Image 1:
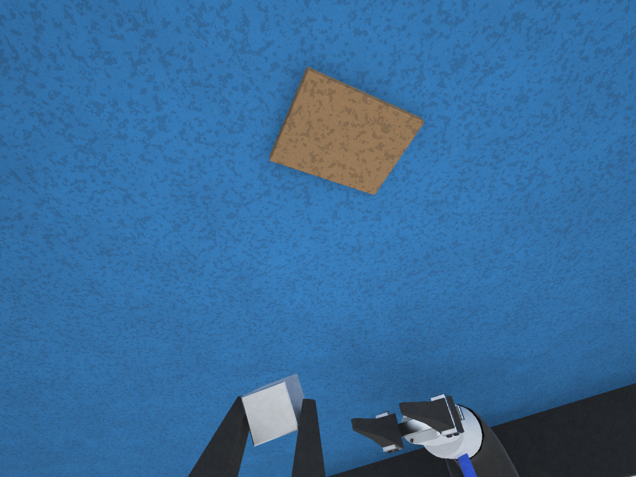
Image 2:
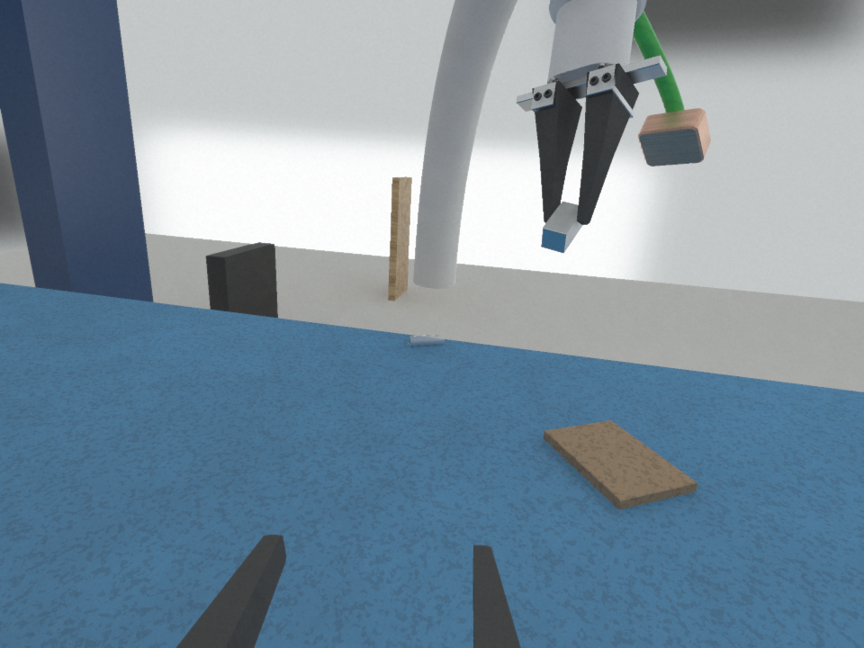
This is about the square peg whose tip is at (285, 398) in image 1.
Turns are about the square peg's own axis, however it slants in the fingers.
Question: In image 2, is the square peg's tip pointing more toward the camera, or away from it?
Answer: toward
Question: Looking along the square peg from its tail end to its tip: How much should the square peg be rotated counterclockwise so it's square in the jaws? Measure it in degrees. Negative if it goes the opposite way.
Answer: -22
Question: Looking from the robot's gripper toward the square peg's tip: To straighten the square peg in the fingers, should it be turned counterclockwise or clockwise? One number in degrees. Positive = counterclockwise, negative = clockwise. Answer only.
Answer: -22
